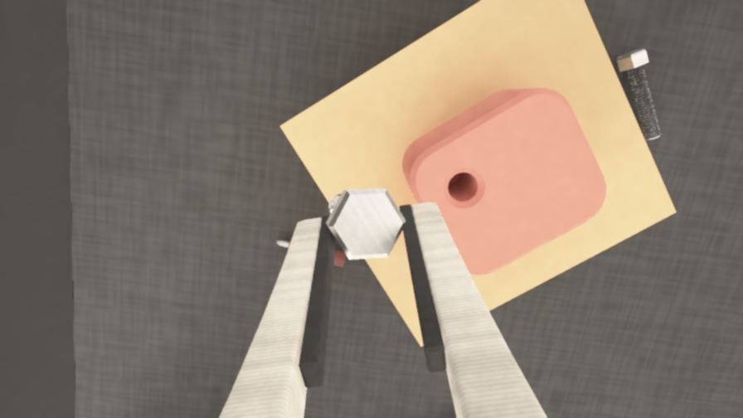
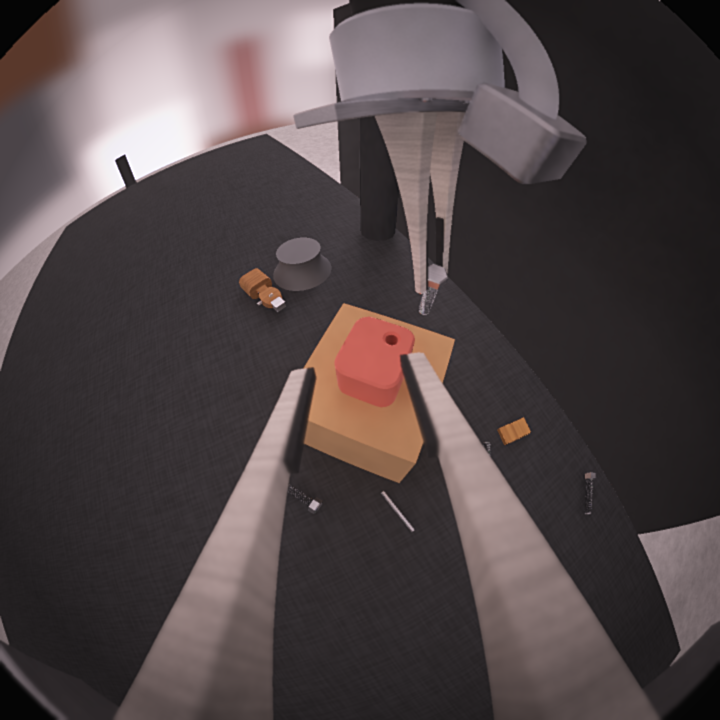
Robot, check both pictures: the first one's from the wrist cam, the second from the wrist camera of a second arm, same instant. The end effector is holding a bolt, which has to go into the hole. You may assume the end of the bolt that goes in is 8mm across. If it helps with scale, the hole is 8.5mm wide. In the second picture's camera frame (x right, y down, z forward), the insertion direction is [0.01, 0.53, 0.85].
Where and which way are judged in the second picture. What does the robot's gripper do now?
Tilt the bolt's tail end 13.6° away from the viewer, pivoting on its leading end. Move the bolt 17.5 mm to the left and 29.3 mm toward the viewer. Then push it straight in.
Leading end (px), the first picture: (342, 207)
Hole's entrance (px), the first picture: (464, 188)
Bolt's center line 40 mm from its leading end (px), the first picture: (364, 222)
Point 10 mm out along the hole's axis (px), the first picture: (472, 196)
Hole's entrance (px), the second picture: (391, 338)
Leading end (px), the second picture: (424, 310)
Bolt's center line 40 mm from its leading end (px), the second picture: (435, 277)
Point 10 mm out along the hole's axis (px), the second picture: (393, 328)
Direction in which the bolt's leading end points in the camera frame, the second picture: [0.03, 0.32, 0.95]
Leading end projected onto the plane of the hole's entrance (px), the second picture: (423, 310)
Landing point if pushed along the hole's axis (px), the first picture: (342, 206)
